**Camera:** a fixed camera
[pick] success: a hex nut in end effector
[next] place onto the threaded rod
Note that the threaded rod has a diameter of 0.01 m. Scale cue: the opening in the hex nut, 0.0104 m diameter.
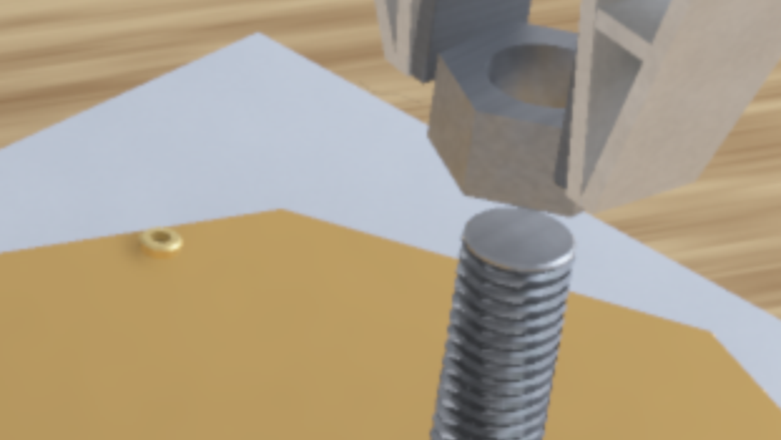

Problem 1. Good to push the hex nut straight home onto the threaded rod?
Yes. It's lined up and straight, so guide it straight on.
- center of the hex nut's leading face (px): (533, 161)
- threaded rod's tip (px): (520, 235)
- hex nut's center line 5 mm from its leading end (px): (542, 111)
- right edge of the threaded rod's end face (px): (576, 244)
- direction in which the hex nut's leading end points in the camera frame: [-0.03, 0.84, 0.55]
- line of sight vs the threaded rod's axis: 58°
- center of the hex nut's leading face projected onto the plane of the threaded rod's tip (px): (521, 236)
